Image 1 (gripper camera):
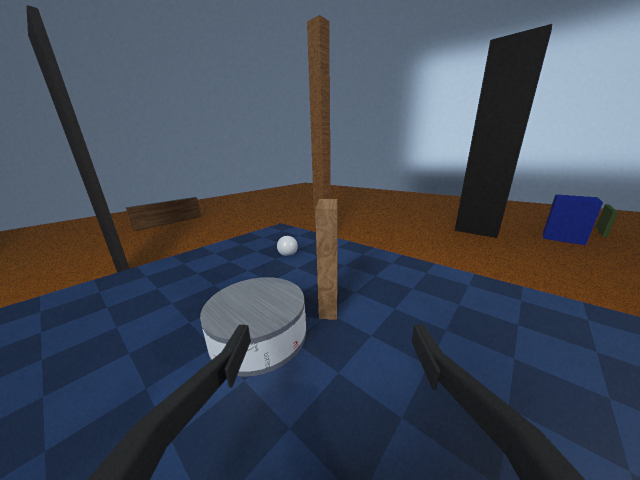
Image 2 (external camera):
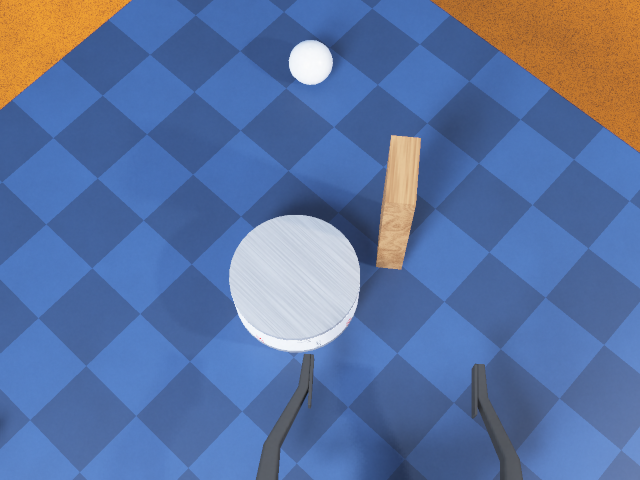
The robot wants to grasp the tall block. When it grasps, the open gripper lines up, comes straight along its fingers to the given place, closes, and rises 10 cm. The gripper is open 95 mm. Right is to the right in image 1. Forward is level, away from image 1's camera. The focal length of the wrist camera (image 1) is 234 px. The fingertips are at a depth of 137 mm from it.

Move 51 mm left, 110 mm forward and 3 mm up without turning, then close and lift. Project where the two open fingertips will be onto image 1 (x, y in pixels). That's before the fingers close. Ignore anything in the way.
[229, 254] and [321, 253]

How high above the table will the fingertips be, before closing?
58 mm

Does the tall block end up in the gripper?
No

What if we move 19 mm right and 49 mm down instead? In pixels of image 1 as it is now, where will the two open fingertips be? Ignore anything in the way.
[287, 390] and [432, 391]

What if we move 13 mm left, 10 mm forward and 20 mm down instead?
[238, 346] and [383, 346]

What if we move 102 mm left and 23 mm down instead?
[93, 365] and [242, 366]

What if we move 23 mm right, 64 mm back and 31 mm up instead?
[251, 406] and [593, 410]
